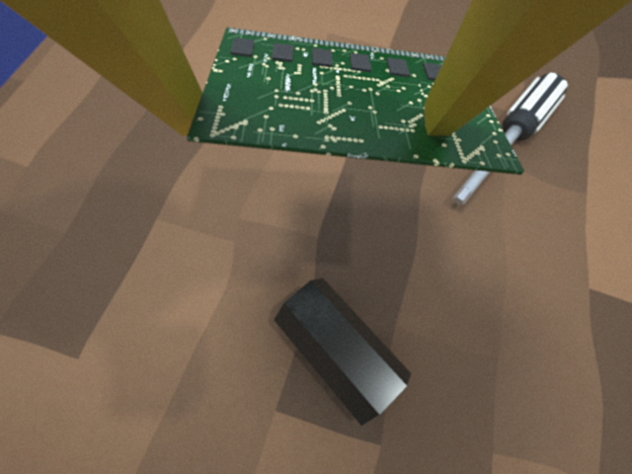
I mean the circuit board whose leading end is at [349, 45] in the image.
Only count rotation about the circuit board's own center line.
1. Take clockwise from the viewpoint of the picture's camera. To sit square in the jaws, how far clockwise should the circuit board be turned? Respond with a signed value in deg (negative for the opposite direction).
-7
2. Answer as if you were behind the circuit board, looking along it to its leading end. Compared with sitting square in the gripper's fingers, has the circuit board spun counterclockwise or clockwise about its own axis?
Clockwise
